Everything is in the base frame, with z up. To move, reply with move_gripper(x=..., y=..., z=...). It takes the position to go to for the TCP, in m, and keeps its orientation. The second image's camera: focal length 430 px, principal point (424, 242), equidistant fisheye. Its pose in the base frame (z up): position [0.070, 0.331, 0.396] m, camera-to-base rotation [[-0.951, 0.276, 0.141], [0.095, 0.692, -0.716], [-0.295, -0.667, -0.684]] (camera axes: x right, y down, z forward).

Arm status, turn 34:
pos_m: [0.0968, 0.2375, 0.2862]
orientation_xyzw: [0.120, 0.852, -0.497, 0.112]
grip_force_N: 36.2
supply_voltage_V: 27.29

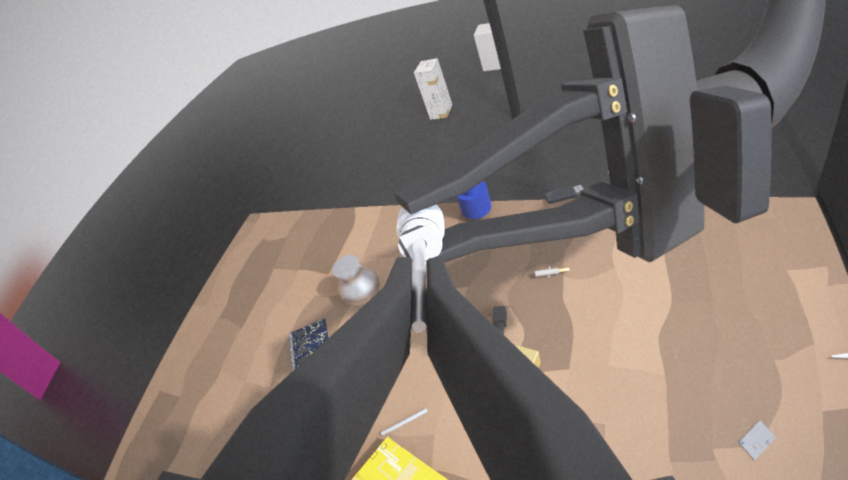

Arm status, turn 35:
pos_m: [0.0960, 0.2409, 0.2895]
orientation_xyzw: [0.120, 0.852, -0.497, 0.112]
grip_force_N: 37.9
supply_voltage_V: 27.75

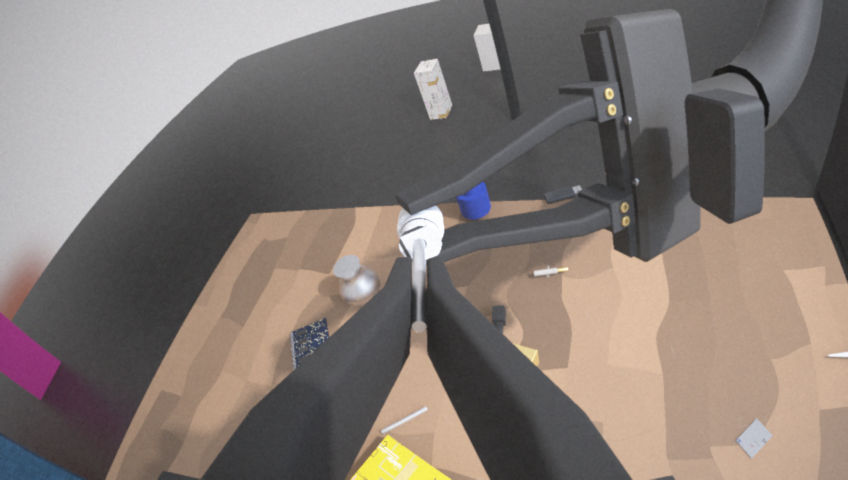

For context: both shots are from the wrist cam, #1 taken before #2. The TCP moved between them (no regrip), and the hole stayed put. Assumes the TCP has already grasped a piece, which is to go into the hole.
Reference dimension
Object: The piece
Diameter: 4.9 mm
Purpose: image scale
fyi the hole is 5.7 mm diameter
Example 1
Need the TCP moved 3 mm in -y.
move_gripper(x=0.0960, y=0.2379, z=0.2895)
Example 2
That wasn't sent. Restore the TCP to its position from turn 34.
move_gripper(x=0.0968, y=0.2375, z=0.2862)
